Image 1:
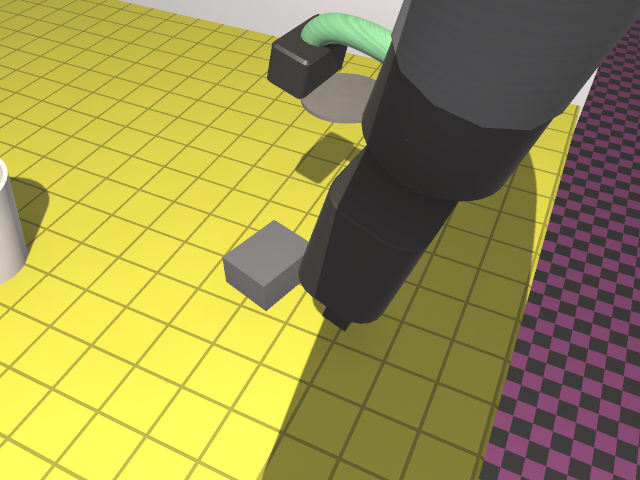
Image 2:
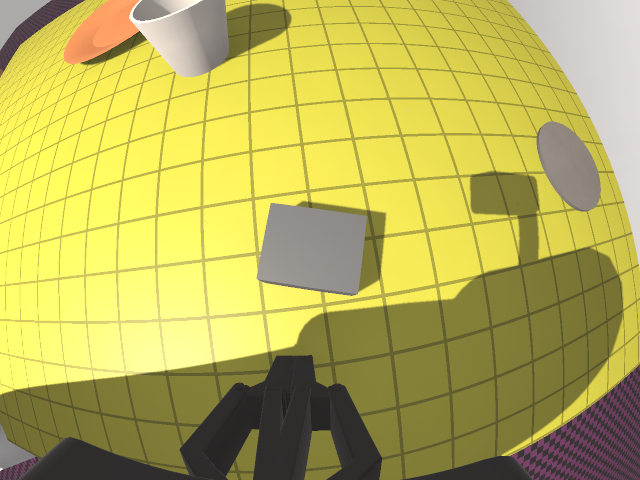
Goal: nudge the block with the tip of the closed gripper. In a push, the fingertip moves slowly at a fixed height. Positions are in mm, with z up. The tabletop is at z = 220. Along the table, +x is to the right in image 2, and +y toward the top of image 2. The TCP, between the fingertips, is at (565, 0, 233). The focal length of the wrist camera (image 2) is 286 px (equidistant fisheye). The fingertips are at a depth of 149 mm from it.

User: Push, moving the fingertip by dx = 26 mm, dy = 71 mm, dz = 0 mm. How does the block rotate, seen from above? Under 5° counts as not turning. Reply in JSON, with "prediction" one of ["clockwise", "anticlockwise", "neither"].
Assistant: {"prediction": "anticlockwise"}

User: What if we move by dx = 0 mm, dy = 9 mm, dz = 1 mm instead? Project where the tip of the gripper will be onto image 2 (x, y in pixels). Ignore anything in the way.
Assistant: (294, 355)
